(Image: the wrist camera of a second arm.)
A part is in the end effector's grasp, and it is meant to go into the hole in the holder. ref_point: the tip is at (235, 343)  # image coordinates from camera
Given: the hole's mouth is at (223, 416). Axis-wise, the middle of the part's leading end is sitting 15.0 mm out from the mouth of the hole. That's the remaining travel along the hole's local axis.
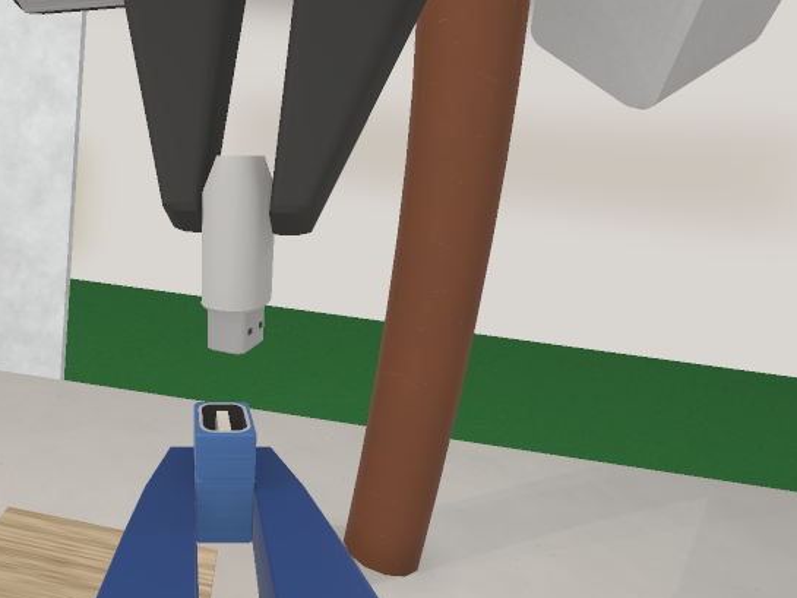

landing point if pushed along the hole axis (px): (233, 416)

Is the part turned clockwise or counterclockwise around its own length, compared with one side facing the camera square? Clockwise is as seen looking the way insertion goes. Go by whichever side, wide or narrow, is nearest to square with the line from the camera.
clockwise

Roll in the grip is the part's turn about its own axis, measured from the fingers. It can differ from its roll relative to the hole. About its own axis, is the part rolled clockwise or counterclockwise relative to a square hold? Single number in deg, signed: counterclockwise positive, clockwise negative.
-14.5
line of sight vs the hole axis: 64.4°
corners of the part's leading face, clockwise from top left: (203, 348), (230, 332), (266, 338), (242, 356)
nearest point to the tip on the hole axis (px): (225, 343)
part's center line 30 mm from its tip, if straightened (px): (240, 180)
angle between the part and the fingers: 33.7°
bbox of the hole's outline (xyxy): [201, 404, 248, 430]

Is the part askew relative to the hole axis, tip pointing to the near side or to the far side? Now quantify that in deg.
far side, 0.9°

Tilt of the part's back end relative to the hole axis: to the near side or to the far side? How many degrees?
near side, 0.9°

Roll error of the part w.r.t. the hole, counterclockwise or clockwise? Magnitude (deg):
clockwise, 30.8°

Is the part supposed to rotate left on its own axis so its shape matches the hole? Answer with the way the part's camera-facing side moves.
no
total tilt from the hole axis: 0.9°
